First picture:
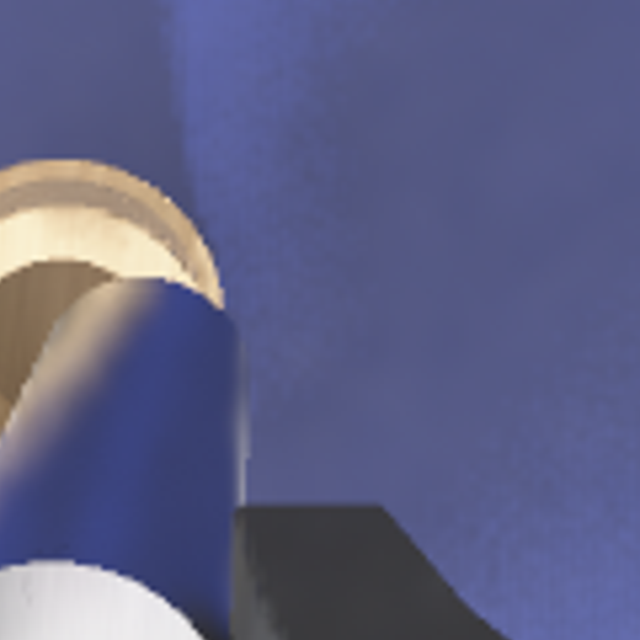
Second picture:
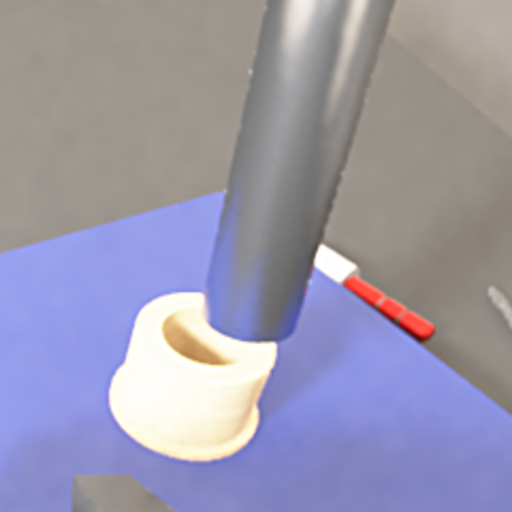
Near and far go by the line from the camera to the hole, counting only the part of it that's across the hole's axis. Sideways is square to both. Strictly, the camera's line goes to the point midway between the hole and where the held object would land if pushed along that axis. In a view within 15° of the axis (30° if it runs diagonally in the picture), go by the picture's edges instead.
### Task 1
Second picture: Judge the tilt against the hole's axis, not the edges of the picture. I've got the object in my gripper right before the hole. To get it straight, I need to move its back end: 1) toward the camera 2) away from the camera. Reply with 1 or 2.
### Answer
1
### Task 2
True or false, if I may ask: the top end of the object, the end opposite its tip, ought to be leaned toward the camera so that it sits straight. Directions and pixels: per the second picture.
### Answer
True
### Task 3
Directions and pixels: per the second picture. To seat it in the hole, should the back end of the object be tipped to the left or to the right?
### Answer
right
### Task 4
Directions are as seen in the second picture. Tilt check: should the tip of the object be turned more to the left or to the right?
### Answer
left
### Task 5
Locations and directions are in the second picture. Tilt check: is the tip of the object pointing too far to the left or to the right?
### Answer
right
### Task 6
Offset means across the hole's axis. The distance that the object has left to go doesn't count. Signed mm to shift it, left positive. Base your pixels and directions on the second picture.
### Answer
7 mm
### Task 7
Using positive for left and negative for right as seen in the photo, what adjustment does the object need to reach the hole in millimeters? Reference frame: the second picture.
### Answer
+7 mm
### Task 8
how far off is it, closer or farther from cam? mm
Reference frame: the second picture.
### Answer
closer, 4 mm
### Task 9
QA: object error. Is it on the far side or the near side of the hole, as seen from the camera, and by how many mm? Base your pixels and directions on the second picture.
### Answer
Near side, 4 mm
